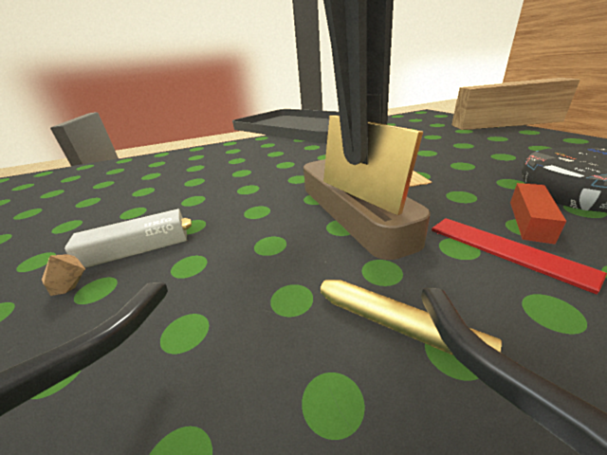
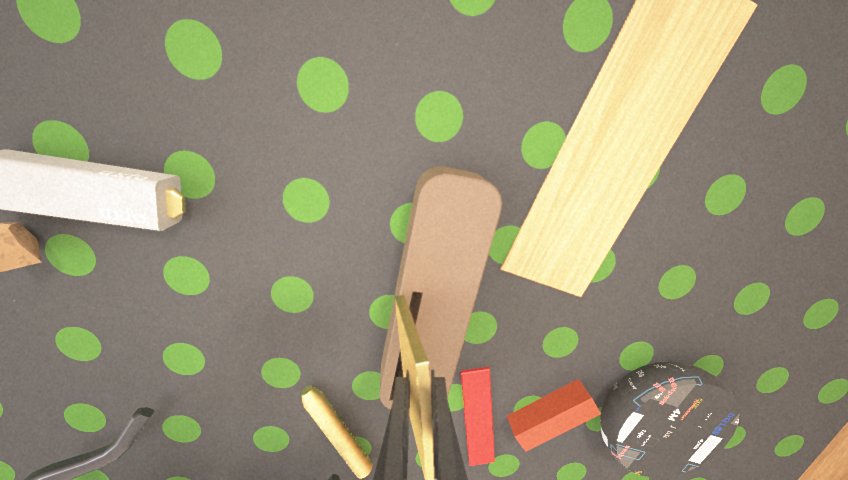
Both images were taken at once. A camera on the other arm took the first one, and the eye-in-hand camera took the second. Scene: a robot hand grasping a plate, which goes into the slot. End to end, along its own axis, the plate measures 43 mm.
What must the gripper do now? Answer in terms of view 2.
Swing the plate's tail end 9 degrees left, pivoting on its leading end. Twist it 15 degrees clockwise, as seen from its tail end. Then slide it straight in.

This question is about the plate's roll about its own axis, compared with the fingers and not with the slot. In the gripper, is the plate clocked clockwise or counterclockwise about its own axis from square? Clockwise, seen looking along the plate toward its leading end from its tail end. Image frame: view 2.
Counterclockwise

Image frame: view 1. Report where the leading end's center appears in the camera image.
[357, 196]

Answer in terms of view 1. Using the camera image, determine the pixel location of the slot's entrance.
[357, 198]

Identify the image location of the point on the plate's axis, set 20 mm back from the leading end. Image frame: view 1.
[363, 164]

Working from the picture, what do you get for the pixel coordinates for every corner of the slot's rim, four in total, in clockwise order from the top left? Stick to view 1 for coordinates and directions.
[332, 183], [338, 181], [392, 219], [384, 221]

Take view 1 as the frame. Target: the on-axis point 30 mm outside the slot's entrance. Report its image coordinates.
[358, 151]

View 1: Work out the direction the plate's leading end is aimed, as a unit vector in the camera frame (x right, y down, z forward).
[-0.06, 0.88, 0.47]

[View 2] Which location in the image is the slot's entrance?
[405, 349]

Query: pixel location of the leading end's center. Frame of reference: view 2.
[405, 351]

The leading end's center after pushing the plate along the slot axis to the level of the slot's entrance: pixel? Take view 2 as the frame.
[405, 349]

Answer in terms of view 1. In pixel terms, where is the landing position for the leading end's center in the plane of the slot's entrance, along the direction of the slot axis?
[357, 198]
